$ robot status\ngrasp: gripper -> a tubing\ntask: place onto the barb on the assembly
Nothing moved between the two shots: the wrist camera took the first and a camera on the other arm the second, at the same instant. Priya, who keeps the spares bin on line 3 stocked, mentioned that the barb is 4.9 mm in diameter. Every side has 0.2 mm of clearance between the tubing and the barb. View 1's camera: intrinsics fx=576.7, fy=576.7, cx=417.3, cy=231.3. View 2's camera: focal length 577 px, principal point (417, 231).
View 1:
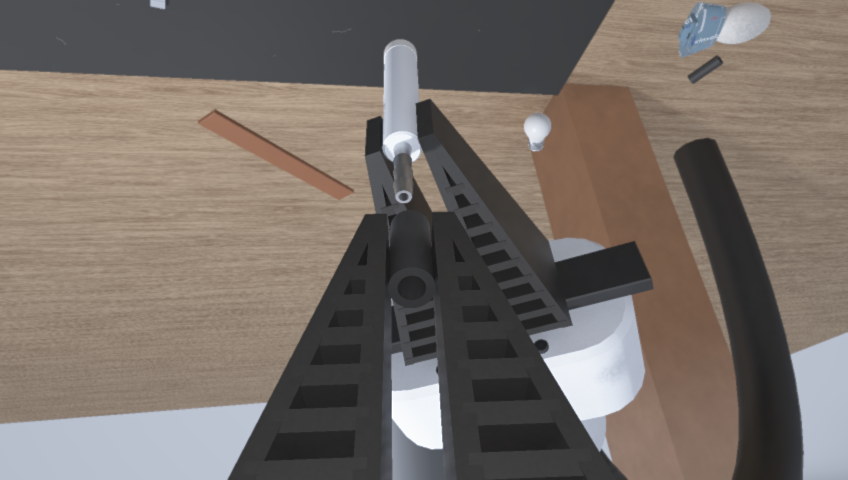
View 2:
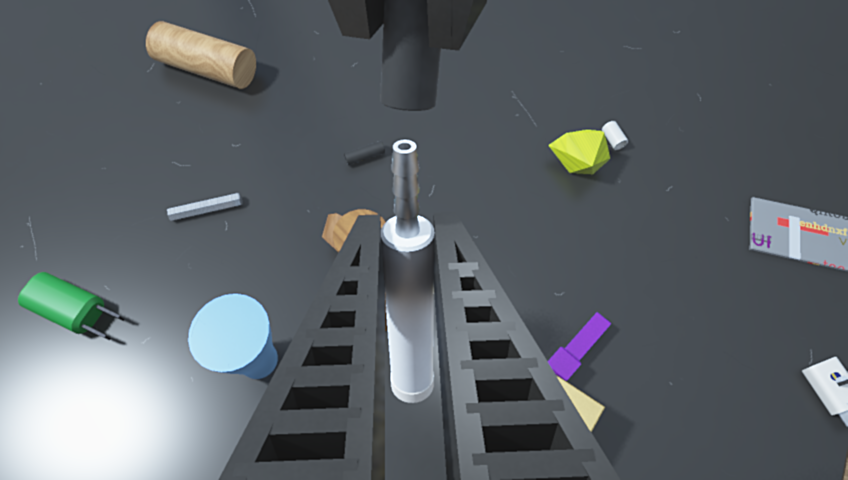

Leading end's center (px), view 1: (410, 227)
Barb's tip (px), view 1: (403, 196)
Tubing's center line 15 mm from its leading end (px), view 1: (411, 258)
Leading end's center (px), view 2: (407, 103)
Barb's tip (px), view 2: (404, 146)
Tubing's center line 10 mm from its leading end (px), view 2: (412, 37)
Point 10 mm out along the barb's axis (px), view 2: (402, 94)
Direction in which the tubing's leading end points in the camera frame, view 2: [-0.07, 0.89, 0.45]
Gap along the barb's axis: 9.2 mm
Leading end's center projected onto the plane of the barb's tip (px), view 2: (409, 152)
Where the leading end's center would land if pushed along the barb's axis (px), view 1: (409, 201)
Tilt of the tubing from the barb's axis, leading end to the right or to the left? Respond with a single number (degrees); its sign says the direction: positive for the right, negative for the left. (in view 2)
-5
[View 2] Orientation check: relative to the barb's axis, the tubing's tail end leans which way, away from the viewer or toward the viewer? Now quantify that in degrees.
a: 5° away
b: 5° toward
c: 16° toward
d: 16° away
d
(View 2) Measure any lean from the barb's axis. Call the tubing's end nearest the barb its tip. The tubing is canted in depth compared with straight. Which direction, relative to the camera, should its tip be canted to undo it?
Away from the camera
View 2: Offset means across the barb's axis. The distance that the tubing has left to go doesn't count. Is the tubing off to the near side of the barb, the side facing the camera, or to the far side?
near
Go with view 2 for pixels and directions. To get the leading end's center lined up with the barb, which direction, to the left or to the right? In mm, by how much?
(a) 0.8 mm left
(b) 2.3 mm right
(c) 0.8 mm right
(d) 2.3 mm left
a
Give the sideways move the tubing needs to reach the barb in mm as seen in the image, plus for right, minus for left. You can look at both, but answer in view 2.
-0.8 mm
